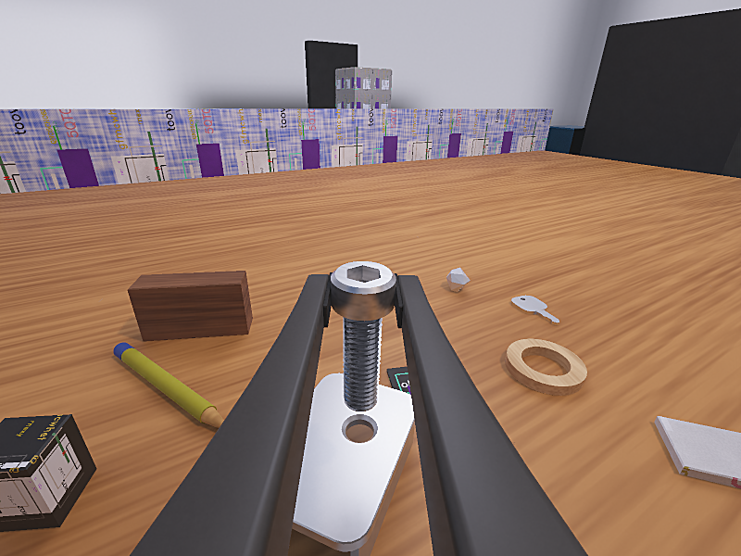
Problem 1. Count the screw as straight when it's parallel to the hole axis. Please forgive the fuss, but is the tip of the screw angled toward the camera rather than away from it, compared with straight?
No
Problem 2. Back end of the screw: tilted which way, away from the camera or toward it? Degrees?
Toward the camera, 2°
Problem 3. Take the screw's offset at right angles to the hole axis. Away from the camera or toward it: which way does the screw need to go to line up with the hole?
away
